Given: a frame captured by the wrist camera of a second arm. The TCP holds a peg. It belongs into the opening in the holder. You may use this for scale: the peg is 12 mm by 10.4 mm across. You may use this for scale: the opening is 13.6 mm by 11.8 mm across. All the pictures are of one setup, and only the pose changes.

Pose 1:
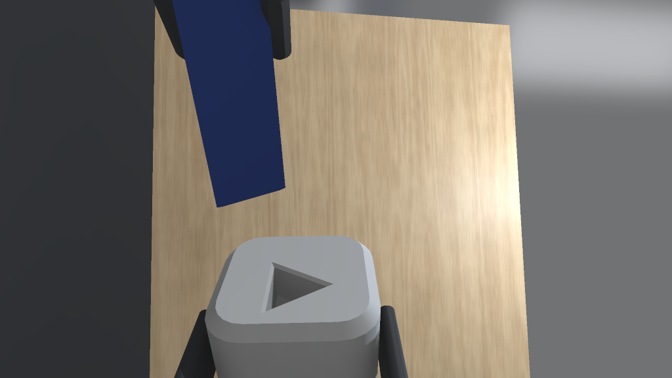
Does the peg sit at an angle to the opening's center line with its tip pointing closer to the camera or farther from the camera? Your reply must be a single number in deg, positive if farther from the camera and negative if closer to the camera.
6

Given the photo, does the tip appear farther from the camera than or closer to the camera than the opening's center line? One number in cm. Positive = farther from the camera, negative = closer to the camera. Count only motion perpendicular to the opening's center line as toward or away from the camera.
-0.10

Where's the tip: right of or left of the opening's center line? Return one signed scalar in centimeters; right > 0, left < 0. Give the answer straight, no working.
-0.60

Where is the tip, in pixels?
[246, 190]

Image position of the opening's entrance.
[288, 284]

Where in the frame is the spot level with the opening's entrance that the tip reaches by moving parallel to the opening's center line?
[259, 292]

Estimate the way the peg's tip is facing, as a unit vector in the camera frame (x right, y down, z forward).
[0.01, 0.84, 0.54]

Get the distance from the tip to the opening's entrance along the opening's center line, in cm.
2.31

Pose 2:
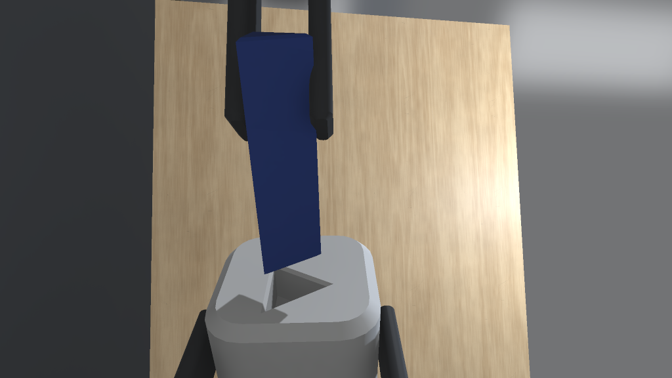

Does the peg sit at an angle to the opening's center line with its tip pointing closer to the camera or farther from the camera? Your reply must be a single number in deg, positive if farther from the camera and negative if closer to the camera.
0

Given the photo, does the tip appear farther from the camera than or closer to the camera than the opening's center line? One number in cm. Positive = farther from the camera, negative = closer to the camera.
0.00

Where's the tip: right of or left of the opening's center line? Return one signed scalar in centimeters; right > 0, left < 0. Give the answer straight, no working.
0.00

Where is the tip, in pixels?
[286, 256]

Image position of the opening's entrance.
[288, 284]

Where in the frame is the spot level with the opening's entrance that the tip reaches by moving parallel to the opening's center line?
[288, 284]

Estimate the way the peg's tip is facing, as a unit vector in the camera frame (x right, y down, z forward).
[0.02, 0.89, 0.45]

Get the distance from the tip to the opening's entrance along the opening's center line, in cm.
0.72

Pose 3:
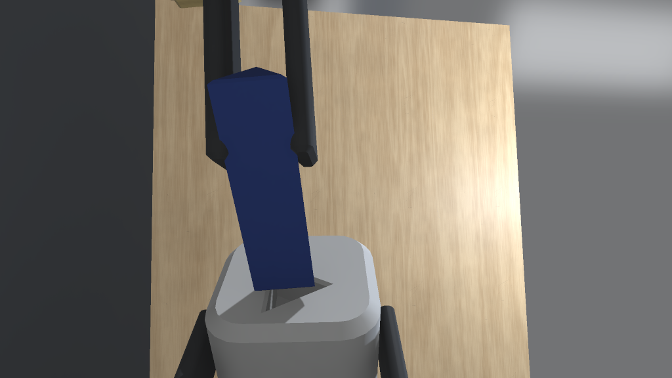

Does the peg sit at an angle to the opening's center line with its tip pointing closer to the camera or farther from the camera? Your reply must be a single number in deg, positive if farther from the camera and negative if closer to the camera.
0

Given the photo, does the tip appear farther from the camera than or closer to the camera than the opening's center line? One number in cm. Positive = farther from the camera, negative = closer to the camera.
0.00

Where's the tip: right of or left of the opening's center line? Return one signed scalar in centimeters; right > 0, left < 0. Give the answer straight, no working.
-0.04

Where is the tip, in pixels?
[286, 278]

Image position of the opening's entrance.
[288, 284]

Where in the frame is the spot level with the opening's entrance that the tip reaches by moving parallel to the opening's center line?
[287, 285]

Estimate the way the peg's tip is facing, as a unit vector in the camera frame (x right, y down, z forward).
[0.08, 0.88, 0.46]

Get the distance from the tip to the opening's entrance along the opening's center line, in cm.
0.16

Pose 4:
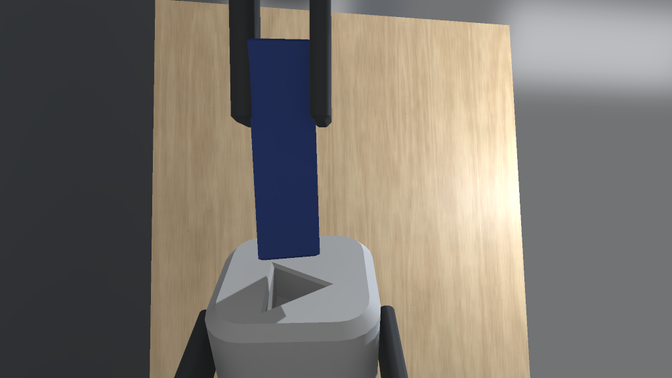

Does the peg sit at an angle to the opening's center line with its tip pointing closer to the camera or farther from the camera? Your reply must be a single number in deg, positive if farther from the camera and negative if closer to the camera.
-18

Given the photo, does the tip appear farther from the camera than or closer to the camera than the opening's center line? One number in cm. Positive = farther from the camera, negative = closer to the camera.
0.18

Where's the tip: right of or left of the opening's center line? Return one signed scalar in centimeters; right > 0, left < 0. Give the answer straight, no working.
0.04

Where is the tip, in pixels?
[288, 253]

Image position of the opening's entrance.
[288, 284]

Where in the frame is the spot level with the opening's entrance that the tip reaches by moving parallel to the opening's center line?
[290, 279]

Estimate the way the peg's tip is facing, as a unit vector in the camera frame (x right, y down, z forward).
[0.02, 0.99, 0.15]

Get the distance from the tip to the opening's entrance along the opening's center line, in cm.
0.65

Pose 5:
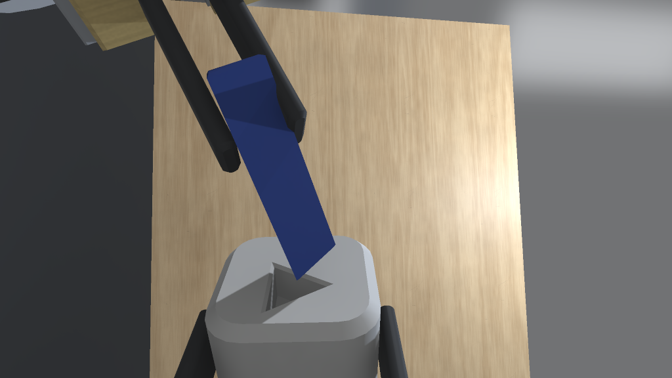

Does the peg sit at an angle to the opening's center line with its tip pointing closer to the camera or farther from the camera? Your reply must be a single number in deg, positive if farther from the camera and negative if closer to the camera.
-3

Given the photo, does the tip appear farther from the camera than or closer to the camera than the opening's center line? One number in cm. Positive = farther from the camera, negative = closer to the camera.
0.30

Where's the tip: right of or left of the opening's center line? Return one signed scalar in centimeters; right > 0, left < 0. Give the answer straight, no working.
0.41

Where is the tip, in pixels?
[306, 260]

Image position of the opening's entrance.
[288, 284]

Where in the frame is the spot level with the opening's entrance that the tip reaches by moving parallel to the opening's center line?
[307, 273]

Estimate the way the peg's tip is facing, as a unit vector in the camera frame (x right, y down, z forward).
[0.30, 0.86, 0.42]

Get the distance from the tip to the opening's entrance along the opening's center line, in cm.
0.37

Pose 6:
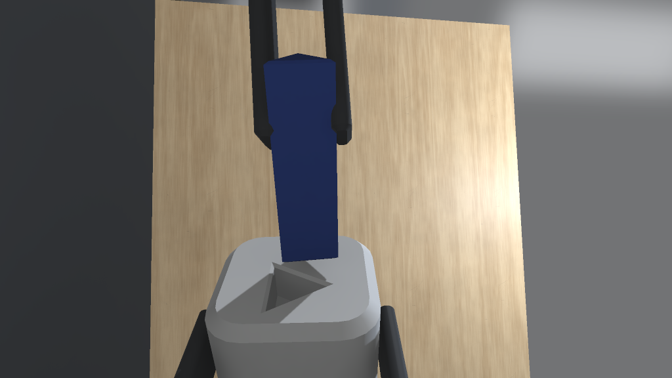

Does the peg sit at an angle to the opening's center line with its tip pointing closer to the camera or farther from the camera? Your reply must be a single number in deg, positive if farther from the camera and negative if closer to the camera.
0

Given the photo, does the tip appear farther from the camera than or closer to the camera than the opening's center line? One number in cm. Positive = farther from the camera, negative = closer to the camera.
0.71

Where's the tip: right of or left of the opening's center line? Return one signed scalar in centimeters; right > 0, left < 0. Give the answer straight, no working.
0.49

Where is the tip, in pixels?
[309, 252]

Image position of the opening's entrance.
[288, 284]

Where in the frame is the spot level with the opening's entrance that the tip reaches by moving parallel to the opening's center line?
[310, 261]

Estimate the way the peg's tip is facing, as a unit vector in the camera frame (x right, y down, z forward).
[0.02, 0.89, 0.45]

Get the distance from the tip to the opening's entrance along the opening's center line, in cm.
0.27

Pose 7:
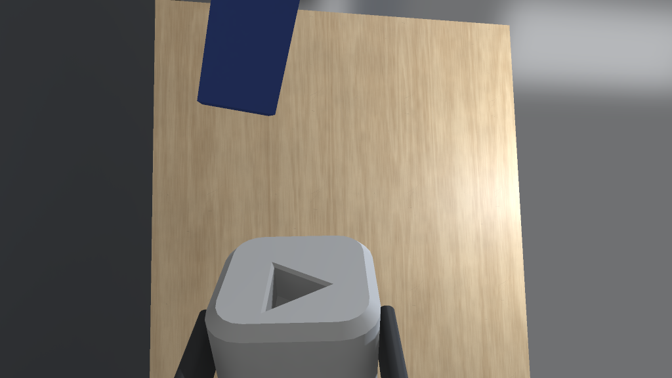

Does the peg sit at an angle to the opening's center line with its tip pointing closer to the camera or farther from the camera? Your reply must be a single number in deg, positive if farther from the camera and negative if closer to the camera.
-1

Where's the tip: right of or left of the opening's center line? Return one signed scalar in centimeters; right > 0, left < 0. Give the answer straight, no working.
-0.63

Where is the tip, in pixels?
[233, 105]

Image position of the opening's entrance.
[288, 284]

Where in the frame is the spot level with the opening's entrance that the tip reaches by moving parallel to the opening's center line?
[258, 287]

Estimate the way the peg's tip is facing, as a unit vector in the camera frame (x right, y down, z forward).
[-0.26, 0.89, 0.36]

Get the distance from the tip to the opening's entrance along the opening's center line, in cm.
3.77

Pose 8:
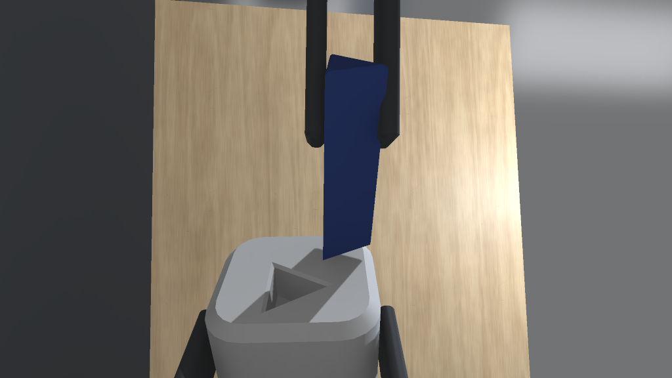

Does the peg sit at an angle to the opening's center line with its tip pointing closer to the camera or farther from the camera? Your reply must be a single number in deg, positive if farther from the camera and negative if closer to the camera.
8

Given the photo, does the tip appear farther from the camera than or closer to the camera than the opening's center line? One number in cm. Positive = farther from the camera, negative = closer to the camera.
1.02

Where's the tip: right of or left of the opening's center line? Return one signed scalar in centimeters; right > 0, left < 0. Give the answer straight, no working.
1.15

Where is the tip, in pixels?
[340, 244]

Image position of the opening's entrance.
[288, 284]

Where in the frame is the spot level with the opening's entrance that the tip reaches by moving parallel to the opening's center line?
[340, 252]

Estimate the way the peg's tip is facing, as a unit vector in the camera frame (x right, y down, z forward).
[-0.03, 0.83, 0.56]

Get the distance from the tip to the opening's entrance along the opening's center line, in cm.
0.23
